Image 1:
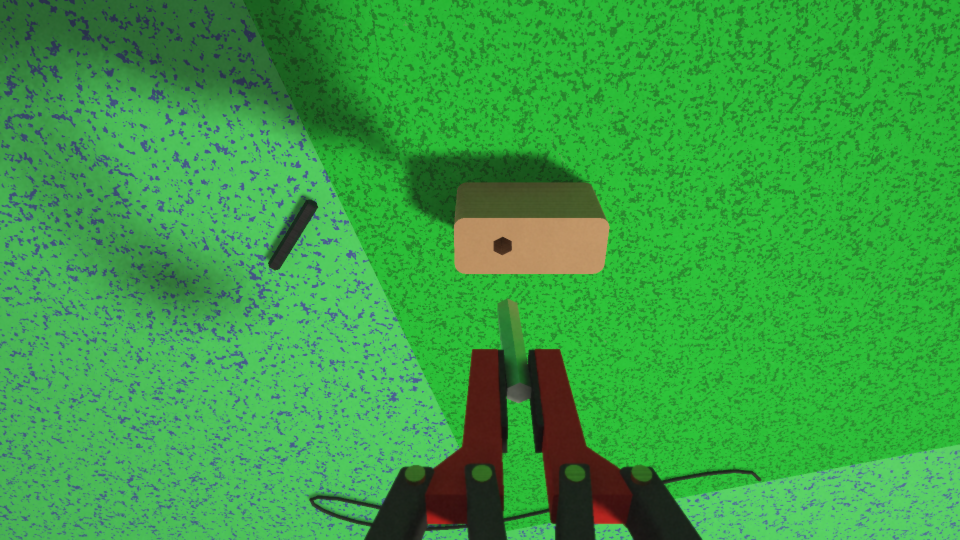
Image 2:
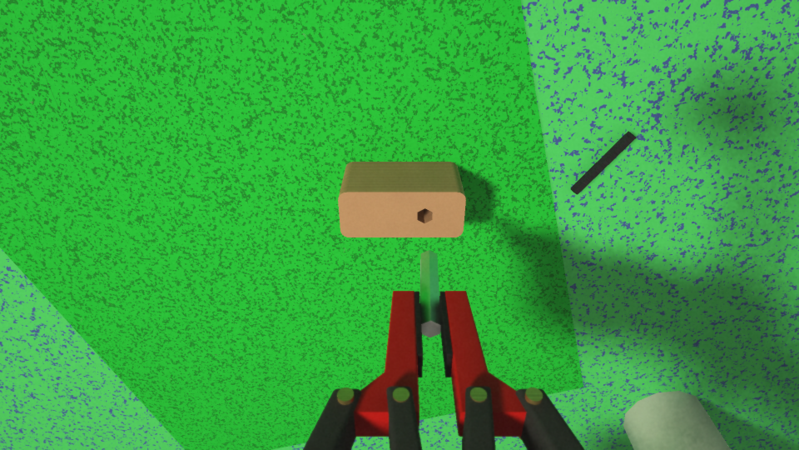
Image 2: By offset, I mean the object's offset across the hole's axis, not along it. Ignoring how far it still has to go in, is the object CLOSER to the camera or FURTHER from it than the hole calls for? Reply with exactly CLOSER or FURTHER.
CLOSER
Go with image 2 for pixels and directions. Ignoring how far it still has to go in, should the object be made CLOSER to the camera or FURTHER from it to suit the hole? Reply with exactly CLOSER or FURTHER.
FURTHER
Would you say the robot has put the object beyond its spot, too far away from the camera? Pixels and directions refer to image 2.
No
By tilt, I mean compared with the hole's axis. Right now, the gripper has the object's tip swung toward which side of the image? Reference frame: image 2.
Right
